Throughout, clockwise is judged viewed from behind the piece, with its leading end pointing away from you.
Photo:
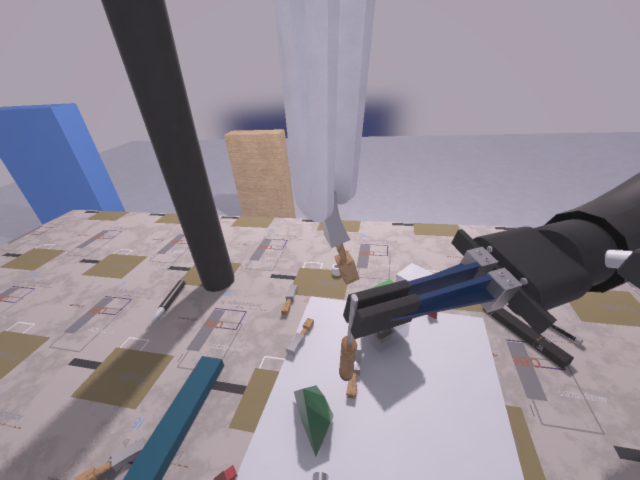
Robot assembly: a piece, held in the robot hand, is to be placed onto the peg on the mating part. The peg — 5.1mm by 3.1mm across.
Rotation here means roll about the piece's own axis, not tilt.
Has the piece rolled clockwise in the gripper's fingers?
yes
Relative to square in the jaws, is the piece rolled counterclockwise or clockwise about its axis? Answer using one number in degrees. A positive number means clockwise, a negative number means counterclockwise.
31
